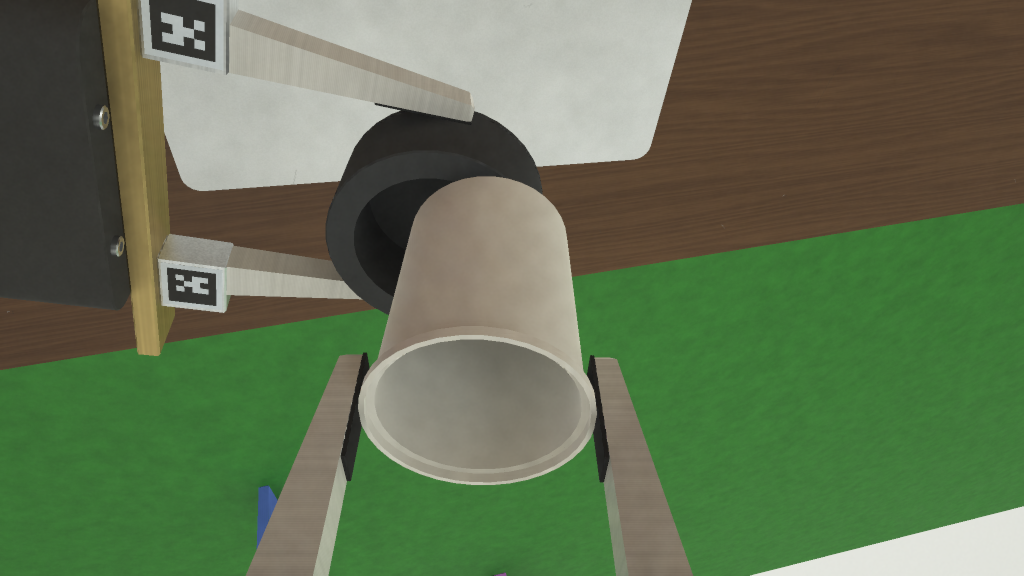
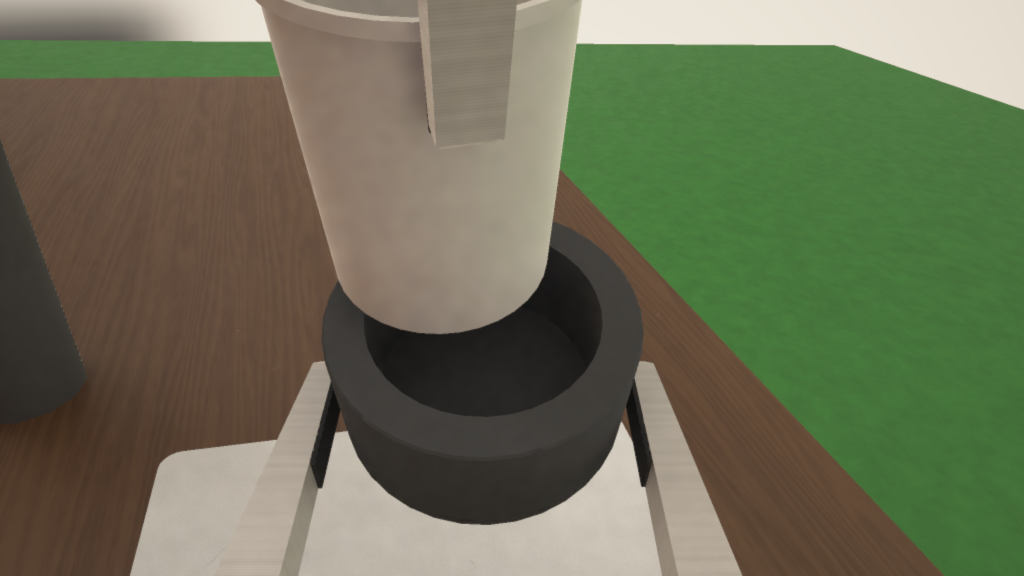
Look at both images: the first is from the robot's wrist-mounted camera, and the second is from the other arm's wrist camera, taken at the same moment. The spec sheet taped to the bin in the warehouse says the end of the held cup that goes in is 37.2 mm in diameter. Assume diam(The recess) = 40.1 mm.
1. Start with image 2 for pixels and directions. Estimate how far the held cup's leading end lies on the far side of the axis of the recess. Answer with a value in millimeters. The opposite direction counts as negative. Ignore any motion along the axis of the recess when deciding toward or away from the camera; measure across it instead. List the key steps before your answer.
Image 2: leading end at (442, 250), recess at (484, 312)
Image 1: leading end at (489, 243), recess at (435, 249)
Let g be the gap along the axis, d the offset away from image 2's camera, and s the offset to the right in image 2
s ≈ -6.7 mm
In image 2 it looks 11.0 mm out along the axis: 0.63 g + 0.77 d + 0.04 s = 11.0
In image 1 it looks 12.3 mm across the axis (right is positive): 1.0 d - 0.01 s = 12.3
Solving: g = 2.9 mm, d = 12.2 mm
Final answer: 12.2
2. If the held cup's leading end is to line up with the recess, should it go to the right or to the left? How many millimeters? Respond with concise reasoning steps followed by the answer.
Leading end at (442, 250), recess at (484, 312)
Gap along the axis ≈ 2.9 mm
Pushed straight in, it lands at (443, 262)
Its miss has a component of 38.3 px to the left
Scale that way ≈ 5.73 px/mm
Offset = 38.3 / 5.73 = 6.7 mm
Final answer: Right, 6.7 mm
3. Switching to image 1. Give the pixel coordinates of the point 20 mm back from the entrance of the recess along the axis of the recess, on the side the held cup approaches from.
(426, 303)
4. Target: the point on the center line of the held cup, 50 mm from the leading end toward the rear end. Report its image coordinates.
(478, 411)
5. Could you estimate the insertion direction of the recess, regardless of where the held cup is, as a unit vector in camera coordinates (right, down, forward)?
[0.01, -0.65, 0.76]
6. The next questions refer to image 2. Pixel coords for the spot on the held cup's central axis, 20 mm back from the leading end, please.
(436, 158)
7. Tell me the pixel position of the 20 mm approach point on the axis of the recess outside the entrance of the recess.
(483, 225)
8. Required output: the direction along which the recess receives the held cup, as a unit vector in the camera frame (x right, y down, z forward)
[-0.03, 0.66, 0.75]
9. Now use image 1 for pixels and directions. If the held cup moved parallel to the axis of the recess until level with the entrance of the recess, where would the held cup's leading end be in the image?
(489, 236)
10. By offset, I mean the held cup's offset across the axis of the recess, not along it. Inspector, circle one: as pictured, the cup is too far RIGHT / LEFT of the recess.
Right
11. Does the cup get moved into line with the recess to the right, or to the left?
left
